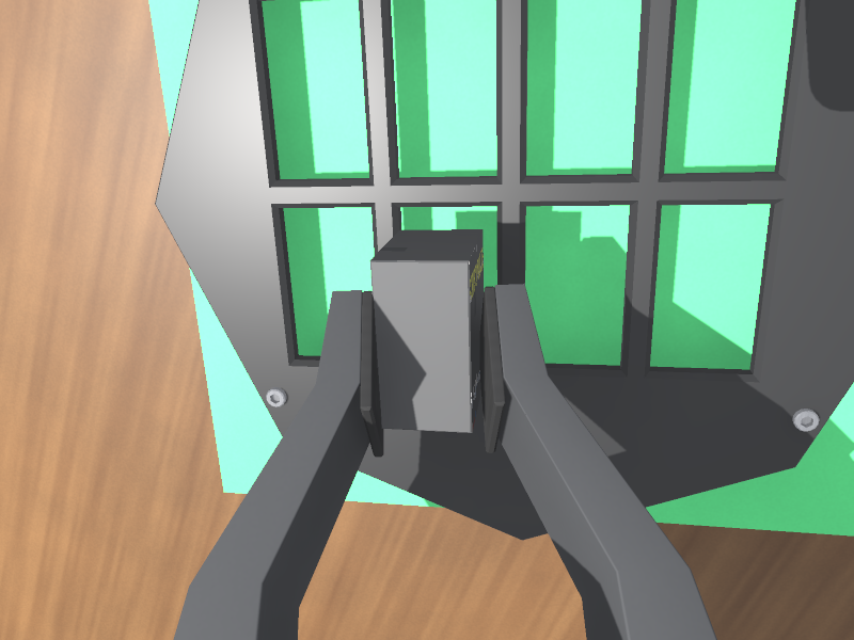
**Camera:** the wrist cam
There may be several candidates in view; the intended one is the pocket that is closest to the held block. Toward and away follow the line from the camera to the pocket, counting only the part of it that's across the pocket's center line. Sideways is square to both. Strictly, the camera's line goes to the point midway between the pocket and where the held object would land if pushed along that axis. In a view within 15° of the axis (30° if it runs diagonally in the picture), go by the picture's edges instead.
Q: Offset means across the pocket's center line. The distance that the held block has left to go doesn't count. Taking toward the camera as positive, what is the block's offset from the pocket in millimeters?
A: -1.0 mm
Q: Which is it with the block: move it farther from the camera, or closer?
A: Move it closer to the camera, 1.0 mm.
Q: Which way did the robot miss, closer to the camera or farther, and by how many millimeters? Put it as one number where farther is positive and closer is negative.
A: +1.0 mm
